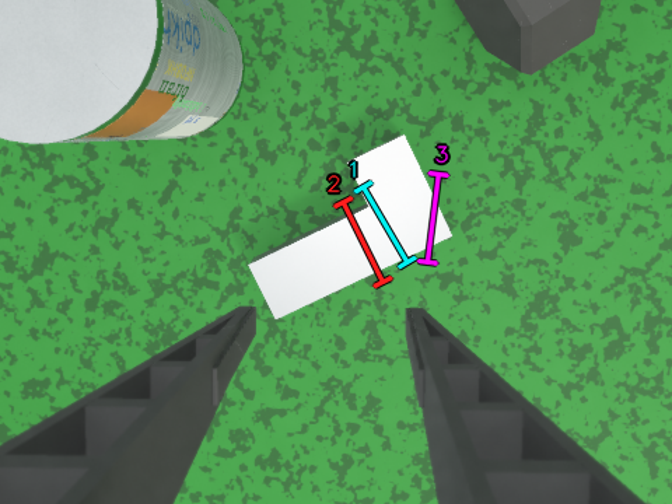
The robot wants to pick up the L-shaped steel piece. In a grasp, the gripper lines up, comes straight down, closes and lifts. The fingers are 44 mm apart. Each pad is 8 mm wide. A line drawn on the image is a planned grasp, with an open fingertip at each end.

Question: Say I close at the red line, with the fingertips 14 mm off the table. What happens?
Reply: It's held firmly, and lifts cleanly.
